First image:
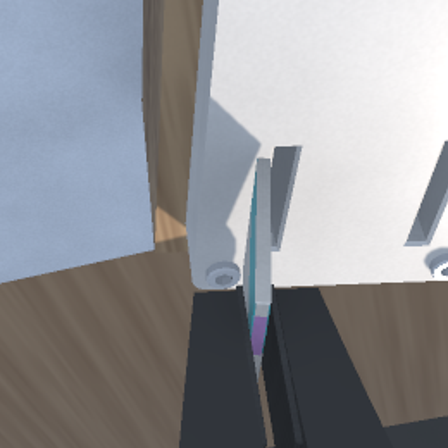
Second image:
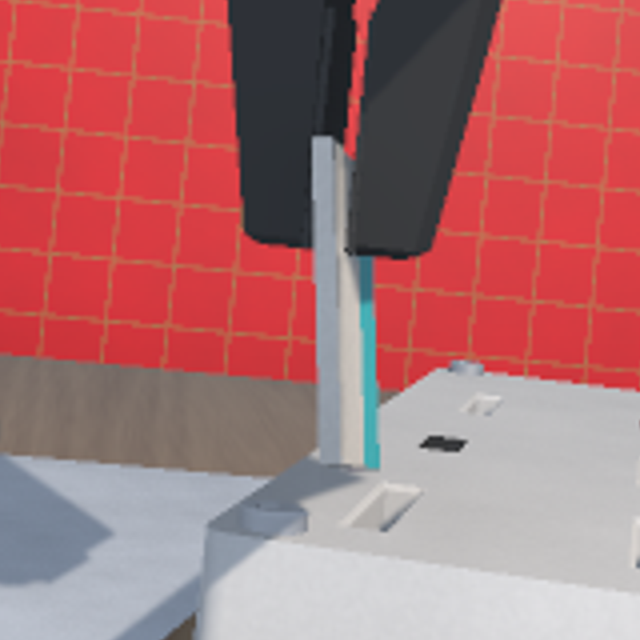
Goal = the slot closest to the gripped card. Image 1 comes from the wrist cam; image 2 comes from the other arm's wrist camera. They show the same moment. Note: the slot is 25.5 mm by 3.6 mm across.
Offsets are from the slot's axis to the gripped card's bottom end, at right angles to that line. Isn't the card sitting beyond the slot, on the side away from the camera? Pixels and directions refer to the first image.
No

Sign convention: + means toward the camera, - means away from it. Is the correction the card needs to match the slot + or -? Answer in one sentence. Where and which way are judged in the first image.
The correction is -.

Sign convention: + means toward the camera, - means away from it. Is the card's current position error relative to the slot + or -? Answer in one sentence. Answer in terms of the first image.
The error is +.

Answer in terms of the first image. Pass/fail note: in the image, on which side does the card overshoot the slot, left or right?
Left

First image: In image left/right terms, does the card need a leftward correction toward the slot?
No

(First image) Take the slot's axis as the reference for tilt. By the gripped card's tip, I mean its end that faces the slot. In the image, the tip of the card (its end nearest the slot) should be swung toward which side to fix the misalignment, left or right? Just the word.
left

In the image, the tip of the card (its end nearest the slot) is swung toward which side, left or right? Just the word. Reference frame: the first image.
right

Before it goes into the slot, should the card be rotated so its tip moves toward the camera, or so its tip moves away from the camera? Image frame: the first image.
It should be rotated so its tip moves toward the camera.

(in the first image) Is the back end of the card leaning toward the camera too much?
Yes
